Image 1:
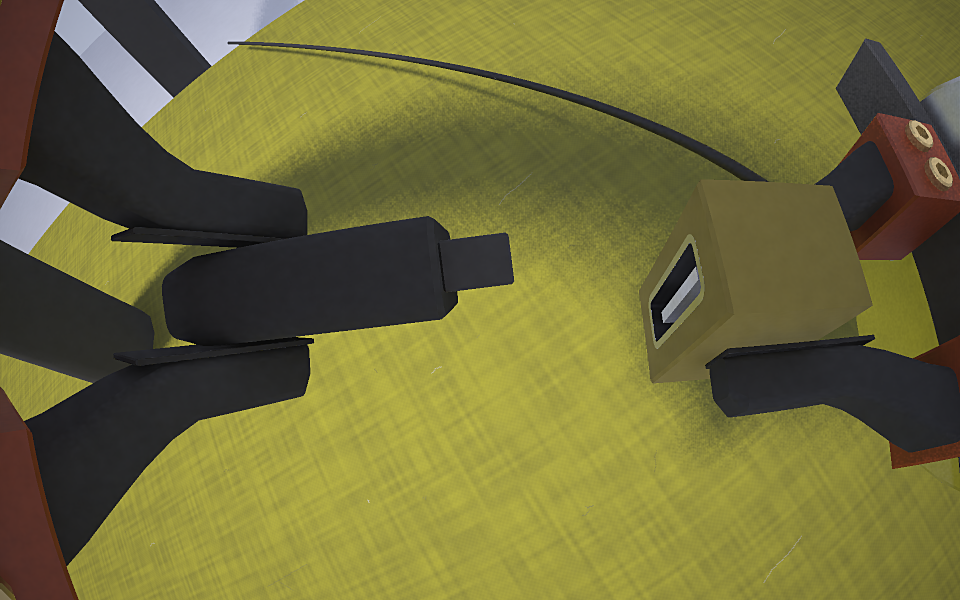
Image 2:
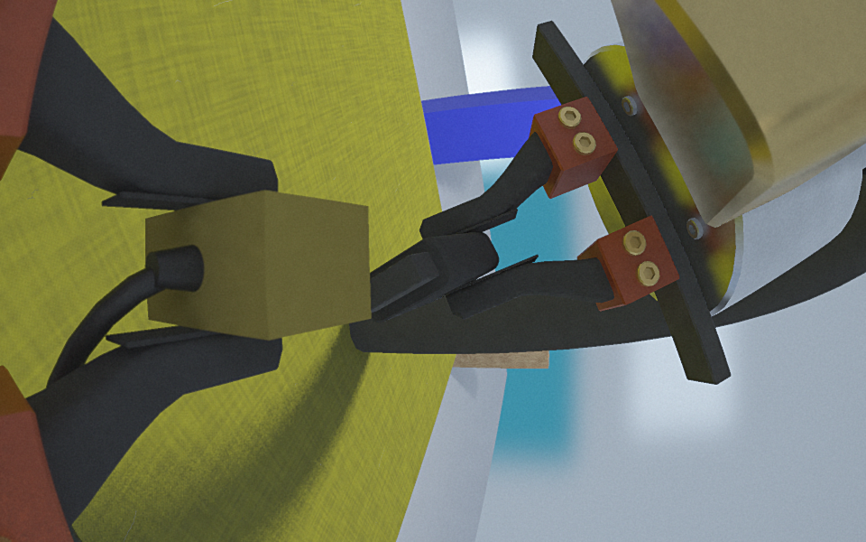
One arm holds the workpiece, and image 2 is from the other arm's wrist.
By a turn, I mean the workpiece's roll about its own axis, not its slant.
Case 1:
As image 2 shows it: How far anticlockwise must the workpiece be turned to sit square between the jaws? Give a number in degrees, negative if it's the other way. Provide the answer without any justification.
-2
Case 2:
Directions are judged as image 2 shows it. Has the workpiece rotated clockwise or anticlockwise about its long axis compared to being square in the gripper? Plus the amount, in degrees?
anticlockwise, 2 degrees
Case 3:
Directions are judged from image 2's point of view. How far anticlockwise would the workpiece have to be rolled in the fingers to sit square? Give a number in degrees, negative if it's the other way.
-2
